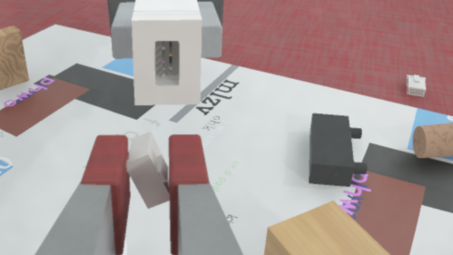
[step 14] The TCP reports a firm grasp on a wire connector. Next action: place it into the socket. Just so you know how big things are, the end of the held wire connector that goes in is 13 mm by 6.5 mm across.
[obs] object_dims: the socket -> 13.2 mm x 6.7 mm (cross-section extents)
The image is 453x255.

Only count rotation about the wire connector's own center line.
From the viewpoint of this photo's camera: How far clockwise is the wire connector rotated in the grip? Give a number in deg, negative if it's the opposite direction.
-24
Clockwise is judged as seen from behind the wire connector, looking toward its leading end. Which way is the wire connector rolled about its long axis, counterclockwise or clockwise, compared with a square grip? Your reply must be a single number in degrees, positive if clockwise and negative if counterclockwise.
-24
